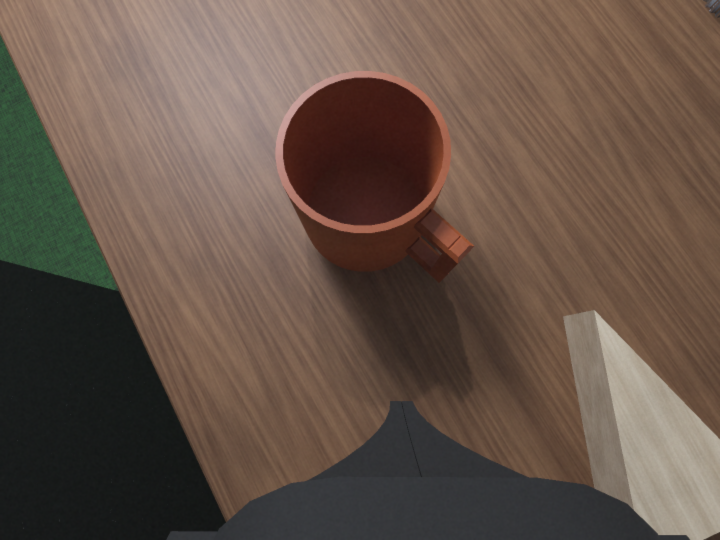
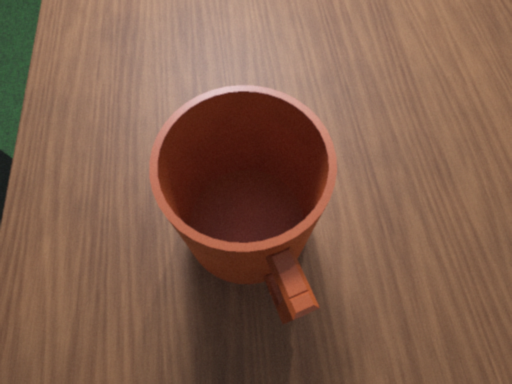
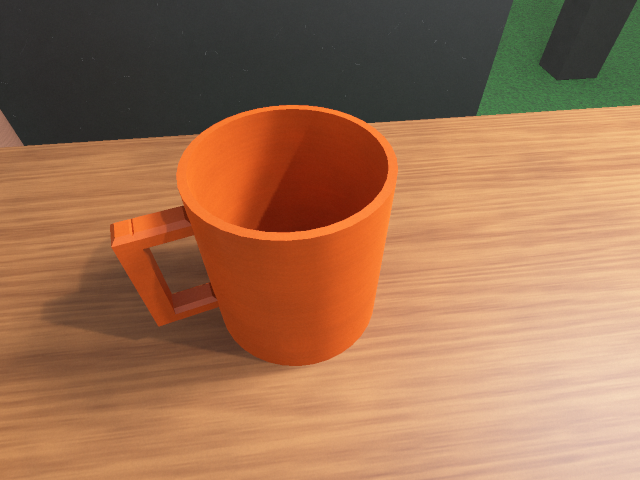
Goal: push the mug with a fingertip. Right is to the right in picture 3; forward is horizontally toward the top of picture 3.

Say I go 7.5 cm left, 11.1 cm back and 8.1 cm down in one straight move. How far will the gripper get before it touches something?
All the way
